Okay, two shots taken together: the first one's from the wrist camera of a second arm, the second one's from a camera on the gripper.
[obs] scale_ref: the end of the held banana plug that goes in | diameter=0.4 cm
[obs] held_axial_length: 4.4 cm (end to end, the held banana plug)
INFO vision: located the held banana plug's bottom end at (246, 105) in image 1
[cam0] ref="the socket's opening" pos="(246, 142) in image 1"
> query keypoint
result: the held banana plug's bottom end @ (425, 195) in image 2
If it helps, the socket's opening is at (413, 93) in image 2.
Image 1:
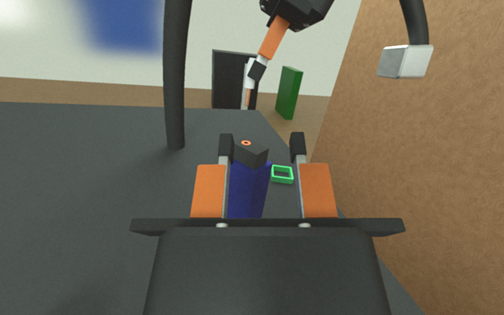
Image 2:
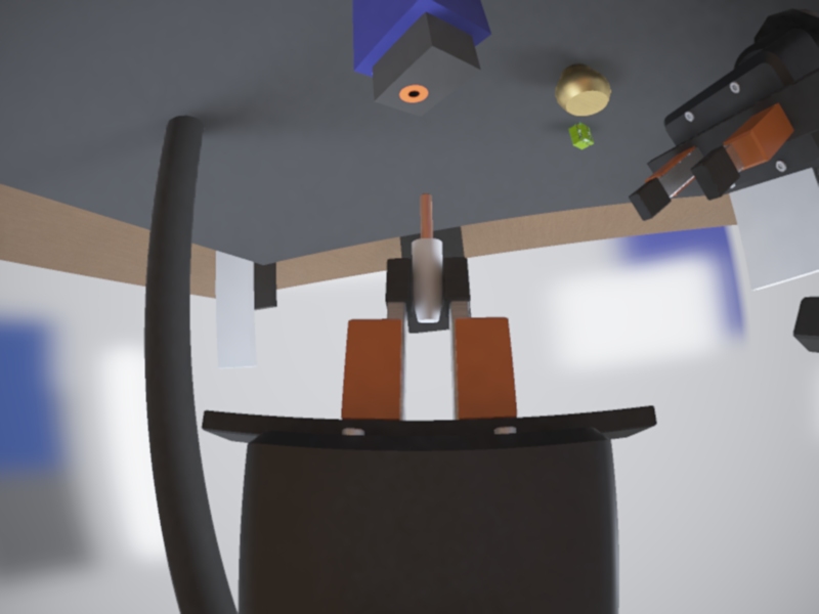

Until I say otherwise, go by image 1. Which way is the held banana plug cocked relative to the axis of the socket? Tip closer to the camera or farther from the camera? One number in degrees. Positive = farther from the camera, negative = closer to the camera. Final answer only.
-5

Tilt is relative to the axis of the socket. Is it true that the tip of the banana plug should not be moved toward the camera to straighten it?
Yes

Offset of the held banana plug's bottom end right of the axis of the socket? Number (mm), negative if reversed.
-4.1

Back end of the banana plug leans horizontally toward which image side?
Right

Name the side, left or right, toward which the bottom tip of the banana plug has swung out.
left
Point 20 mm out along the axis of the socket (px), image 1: (248, 126)
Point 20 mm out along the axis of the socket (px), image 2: (419, 135)
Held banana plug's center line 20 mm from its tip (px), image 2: (427, 248)
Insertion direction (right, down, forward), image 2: [-0.09, -0.99, 0.13]
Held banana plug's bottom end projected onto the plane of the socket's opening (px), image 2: (414, 100)
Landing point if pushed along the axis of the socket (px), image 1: (242, 142)

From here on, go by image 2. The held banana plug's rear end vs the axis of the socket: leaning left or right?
Left

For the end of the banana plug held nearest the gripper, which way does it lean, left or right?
left

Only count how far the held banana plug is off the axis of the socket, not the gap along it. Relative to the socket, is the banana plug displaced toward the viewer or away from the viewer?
Away from the viewer

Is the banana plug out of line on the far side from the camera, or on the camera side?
On the far side from the camera, 4.1 mm.
